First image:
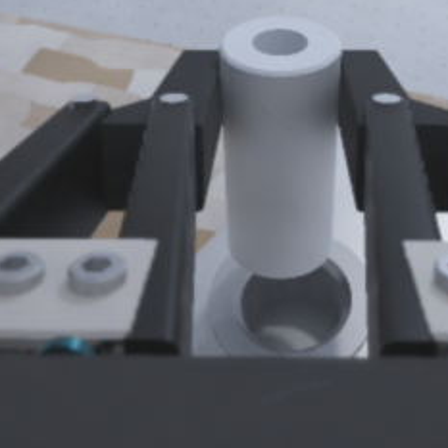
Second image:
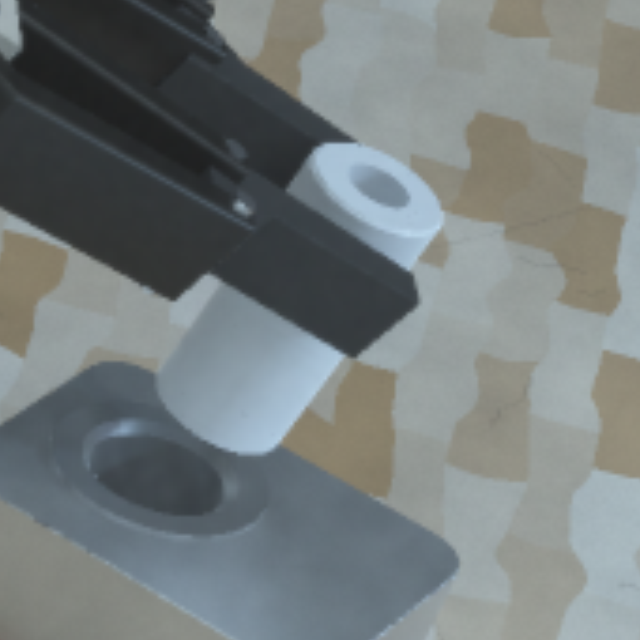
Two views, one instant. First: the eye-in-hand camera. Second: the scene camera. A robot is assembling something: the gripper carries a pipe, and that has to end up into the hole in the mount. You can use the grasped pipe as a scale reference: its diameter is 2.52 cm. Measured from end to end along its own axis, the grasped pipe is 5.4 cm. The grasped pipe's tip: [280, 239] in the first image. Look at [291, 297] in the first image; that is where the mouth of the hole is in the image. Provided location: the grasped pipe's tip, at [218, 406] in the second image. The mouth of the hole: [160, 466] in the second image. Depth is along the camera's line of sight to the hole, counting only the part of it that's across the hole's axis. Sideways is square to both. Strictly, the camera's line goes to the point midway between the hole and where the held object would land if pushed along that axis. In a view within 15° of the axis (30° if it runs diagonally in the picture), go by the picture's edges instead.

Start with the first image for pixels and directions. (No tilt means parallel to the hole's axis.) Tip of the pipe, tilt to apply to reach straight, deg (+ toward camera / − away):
-11°

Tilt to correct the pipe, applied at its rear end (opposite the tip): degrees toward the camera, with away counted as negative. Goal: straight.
11°

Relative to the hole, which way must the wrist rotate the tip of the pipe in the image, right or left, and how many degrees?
Right, 4 degrees

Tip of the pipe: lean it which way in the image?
Right

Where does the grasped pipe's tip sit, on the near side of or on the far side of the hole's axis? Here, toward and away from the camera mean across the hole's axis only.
far side
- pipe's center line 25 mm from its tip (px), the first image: [280, 154]
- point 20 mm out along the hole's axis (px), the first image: [287, 247]
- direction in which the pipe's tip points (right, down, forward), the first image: [0.01, 0.88, 0.47]
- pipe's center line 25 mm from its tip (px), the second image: [290, 307]
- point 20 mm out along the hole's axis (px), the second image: [194, 381]
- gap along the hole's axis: 14.1 mm
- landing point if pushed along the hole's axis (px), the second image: [193, 466]
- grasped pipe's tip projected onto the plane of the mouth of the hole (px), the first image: [283, 274]

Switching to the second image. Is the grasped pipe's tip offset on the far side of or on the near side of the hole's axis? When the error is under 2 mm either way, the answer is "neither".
far side
